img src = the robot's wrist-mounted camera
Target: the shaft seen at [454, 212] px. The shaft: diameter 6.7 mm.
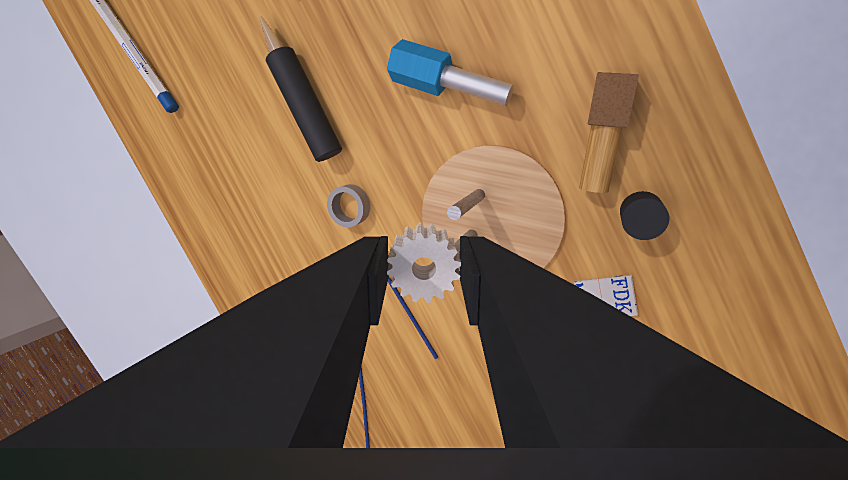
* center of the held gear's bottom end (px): (423,255)
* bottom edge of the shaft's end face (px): (453,219)
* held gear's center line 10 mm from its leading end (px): (423,266)
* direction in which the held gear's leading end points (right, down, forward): [0.00, -0.28, 0.96]
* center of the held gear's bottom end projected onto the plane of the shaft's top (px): (476,211)
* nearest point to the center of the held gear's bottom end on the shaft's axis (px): (393,256)
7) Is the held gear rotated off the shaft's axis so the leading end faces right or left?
left
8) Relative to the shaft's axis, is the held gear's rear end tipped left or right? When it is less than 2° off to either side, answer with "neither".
right
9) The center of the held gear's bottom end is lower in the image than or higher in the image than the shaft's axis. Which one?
higher
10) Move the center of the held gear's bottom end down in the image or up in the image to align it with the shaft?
down
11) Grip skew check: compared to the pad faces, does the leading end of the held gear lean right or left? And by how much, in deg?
0°
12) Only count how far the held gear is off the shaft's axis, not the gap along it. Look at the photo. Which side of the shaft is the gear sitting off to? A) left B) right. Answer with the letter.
B
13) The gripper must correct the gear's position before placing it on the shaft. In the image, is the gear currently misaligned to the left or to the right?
To the right
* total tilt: 21°
